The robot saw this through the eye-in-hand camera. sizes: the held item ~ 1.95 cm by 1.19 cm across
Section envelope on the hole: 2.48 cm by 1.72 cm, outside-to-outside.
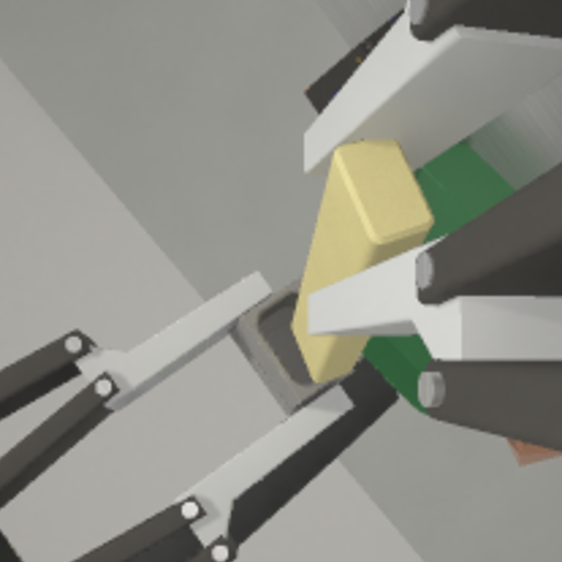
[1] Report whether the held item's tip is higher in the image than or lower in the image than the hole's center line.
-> lower

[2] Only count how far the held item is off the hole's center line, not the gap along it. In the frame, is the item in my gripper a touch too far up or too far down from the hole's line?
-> down

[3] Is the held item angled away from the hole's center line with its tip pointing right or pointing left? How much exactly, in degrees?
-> 3 deg right

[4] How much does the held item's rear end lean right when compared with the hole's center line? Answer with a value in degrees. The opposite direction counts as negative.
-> -3

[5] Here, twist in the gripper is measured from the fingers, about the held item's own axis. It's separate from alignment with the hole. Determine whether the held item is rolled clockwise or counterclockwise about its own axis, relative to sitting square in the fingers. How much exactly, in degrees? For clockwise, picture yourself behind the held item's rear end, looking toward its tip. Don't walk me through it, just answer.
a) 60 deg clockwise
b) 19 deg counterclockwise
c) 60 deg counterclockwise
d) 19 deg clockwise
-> b

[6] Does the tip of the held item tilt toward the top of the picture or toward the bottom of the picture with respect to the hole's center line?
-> down

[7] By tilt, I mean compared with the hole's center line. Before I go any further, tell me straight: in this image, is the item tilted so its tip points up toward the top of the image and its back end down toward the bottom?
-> No

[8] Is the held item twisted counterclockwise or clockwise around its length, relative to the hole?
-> clockwise

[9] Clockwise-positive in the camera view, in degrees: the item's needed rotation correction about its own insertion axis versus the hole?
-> -15°

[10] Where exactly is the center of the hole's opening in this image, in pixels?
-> [302, 337]

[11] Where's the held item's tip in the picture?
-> [321, 347]

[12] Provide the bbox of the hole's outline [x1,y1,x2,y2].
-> [252, 285, 351, 390]

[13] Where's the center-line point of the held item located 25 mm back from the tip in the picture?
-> [333, 316]

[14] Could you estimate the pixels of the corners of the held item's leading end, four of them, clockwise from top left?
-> [293, 325], [326, 313], [350, 370], [316, 382]

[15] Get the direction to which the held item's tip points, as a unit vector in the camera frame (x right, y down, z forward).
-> [-0.06, 0.24, 0.97]

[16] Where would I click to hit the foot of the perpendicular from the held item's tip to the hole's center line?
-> [303, 336]

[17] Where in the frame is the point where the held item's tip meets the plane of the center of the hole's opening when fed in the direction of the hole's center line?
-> [319, 349]
